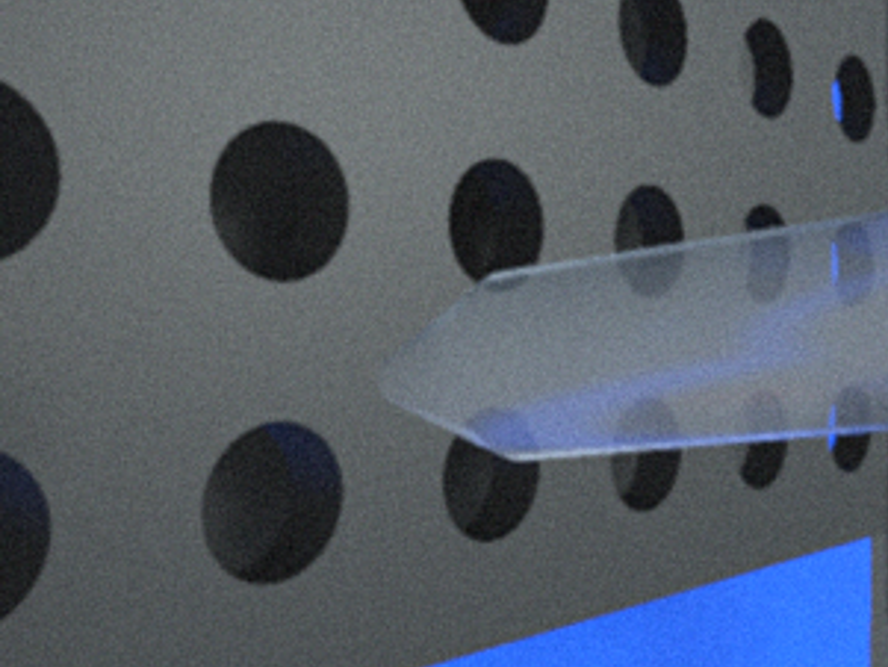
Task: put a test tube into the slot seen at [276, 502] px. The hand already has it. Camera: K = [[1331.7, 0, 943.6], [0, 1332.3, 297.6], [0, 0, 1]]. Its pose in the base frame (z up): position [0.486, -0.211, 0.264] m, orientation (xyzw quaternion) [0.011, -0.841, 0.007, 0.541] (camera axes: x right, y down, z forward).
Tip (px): (394,380)
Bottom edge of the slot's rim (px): (265,585)
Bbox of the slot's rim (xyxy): [201, 420, 343, 585]
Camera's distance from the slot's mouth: 14.0 cm
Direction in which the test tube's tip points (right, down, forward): [-0.91, 0.11, 0.40]
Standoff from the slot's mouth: 23.6 mm
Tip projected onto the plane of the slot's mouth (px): (195,373)
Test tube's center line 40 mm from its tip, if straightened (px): (830,395)
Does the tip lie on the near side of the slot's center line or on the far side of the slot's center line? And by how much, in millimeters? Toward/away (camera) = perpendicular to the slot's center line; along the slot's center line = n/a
Near side, 9.9 mm
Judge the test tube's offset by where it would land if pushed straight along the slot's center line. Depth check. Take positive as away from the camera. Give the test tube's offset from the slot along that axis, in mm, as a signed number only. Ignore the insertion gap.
-9.9
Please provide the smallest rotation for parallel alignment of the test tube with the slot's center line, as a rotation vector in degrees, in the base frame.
[-7, 0, 0]
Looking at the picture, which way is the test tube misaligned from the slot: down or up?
Up
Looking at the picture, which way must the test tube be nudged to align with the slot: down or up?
Down
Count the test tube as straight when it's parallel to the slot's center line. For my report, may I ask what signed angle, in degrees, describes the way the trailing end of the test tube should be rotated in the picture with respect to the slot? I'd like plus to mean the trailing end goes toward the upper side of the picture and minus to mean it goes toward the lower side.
-7°
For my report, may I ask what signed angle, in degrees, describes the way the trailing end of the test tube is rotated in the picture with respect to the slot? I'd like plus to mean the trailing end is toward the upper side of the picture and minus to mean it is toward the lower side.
+7°
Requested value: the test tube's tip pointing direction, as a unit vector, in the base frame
[0.00, 0.11, -0.99]
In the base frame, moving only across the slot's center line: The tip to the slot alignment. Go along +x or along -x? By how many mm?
-x, 8.5 mm
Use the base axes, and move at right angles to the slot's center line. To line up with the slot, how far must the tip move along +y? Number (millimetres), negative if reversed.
12.2
